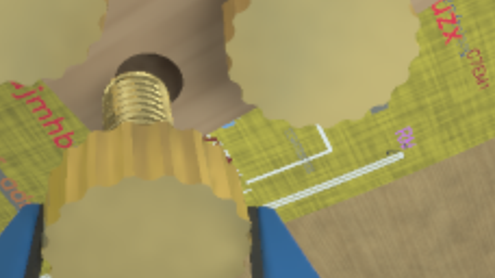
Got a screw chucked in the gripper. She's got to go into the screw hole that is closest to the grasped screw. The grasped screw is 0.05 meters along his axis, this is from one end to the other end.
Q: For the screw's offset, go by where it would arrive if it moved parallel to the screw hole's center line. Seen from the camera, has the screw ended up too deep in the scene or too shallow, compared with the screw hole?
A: Too deep
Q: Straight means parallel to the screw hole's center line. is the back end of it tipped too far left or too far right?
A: right
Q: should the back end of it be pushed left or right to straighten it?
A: left
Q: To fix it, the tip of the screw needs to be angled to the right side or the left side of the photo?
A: It needs to be angled to the right side.
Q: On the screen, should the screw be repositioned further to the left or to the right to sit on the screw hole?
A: It should be repositioned further to the right.
